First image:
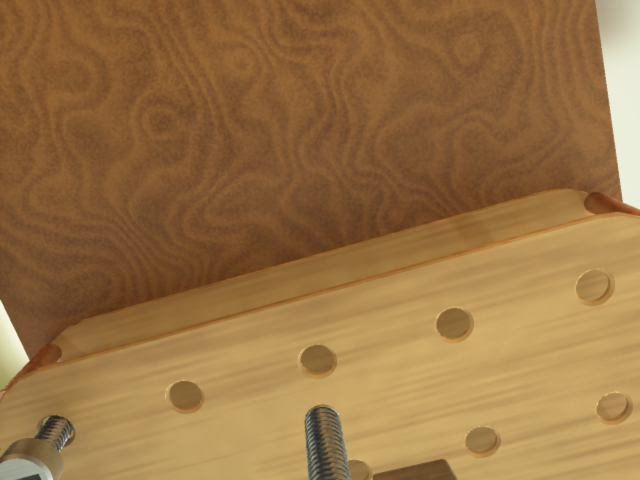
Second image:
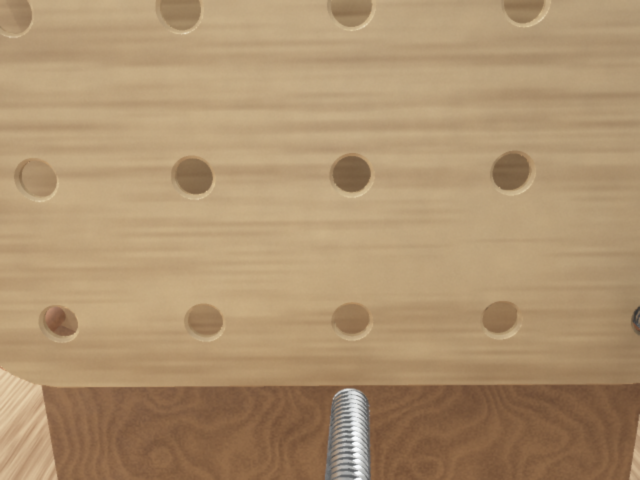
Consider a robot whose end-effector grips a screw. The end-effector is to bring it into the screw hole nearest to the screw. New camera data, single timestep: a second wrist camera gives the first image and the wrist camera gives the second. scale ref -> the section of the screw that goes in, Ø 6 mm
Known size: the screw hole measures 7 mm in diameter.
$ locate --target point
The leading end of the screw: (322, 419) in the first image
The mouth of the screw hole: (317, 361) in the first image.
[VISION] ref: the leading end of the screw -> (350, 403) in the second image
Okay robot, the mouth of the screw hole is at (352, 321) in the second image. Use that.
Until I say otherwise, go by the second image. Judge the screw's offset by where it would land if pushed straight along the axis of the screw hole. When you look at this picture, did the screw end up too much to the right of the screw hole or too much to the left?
left

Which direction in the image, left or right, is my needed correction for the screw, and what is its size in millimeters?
Right, 1.3 mm

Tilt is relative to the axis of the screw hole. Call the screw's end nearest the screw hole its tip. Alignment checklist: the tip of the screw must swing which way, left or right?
left

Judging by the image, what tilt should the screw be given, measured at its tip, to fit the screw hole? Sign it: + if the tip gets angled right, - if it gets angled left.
-3°

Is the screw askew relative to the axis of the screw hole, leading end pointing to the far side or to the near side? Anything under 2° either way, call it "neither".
neither

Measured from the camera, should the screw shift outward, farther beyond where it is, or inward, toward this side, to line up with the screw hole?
Inward

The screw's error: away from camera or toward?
Away from the camera.

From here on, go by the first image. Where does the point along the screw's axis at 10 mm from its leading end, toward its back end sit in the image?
(327, 458)

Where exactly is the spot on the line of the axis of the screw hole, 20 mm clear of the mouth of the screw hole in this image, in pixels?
(319, 417)

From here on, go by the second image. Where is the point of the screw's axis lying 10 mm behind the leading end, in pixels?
(349, 444)

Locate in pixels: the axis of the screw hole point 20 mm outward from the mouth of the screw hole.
(356, 374)

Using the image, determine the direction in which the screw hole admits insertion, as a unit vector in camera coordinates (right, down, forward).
[0.02, -0.29, 0.96]

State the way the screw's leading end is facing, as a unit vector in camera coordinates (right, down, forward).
[0.07, -0.29, 0.95]

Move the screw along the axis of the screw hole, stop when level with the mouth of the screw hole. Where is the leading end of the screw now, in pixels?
(346, 333)

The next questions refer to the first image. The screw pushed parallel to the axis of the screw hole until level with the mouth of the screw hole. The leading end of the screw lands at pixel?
(319, 349)

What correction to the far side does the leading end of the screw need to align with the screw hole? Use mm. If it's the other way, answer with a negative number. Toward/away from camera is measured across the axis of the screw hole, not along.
2.7
